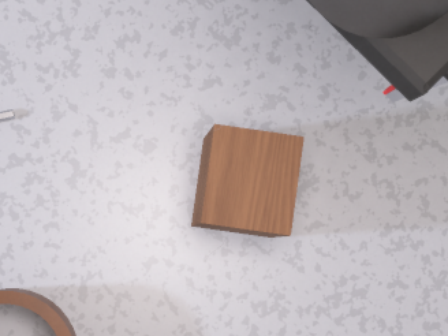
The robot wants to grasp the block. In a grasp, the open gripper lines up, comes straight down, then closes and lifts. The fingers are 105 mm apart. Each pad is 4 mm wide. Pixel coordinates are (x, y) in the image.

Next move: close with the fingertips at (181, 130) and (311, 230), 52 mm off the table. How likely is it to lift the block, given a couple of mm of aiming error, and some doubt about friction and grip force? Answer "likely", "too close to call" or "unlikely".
likely
